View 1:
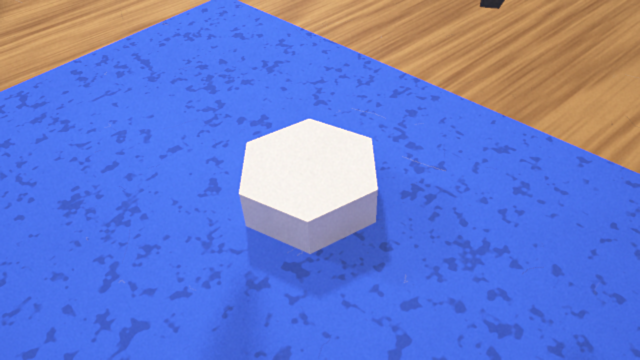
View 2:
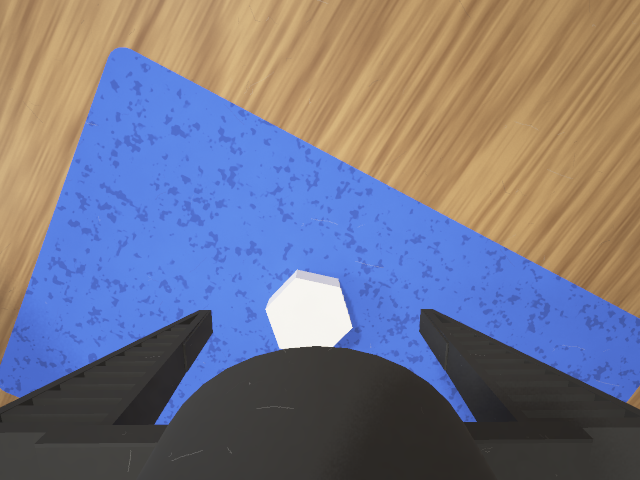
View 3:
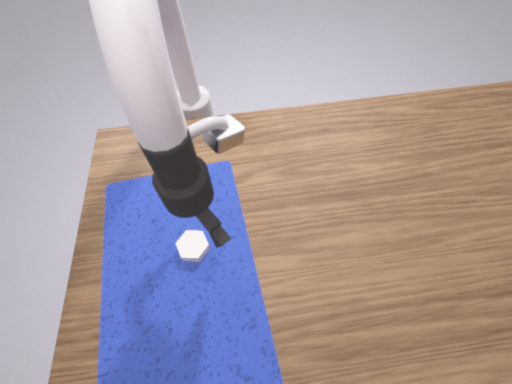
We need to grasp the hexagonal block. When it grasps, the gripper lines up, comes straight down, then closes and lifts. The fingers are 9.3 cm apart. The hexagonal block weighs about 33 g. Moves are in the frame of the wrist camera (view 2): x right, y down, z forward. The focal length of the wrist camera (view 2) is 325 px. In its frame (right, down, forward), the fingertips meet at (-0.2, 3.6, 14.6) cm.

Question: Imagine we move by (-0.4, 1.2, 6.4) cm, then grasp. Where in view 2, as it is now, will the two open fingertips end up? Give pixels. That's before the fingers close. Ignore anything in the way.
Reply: (238, 315) and (382, 314)

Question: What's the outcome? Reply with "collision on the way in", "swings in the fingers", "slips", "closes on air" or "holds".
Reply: holds

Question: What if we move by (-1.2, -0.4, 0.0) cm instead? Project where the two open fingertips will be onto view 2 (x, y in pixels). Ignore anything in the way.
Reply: (184, 313) and (392, 312)

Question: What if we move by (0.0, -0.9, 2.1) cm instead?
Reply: (226, 292) and (407, 292)
